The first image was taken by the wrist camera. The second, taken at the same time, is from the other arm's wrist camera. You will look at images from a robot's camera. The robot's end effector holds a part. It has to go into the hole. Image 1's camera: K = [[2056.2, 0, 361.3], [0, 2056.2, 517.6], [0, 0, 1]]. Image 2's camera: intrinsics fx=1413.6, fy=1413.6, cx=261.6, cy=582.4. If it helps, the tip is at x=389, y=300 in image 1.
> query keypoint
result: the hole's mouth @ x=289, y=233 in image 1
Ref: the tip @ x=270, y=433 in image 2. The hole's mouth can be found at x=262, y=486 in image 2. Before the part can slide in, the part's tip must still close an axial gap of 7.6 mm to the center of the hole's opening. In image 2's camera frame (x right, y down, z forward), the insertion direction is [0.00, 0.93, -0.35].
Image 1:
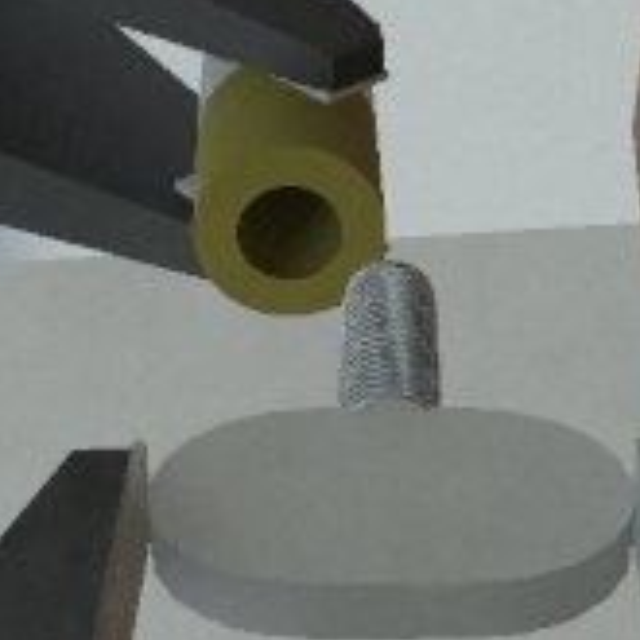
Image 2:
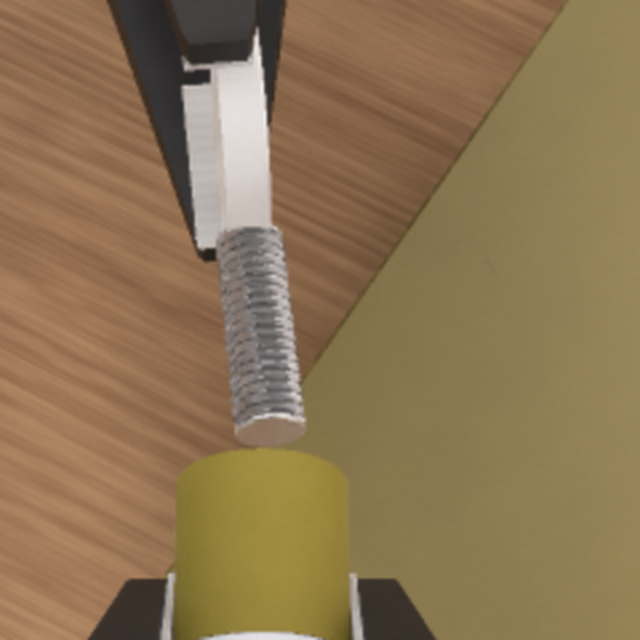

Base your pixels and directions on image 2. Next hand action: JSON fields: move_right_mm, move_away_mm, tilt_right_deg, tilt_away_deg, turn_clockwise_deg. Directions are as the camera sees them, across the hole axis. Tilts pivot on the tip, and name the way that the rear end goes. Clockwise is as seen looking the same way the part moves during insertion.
{"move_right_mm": -0.7, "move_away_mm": -6.2, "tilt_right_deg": 6, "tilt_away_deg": 3, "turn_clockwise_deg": 0}
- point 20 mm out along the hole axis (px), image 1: x=293, y=403
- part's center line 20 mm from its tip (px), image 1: x=390, y=457
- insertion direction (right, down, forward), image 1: [-0.04, -0.60, 0.80]
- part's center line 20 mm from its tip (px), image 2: x=247, y=218
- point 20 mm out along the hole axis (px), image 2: x=262, y=258
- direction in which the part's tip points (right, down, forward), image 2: [0.10, 0.95, -0.31]
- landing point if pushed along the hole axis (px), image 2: x=270, y=519
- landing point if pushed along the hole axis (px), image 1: x=384, y=240
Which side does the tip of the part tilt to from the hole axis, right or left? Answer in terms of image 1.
right
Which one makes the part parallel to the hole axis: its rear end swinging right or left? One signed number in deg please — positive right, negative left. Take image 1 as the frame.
+3
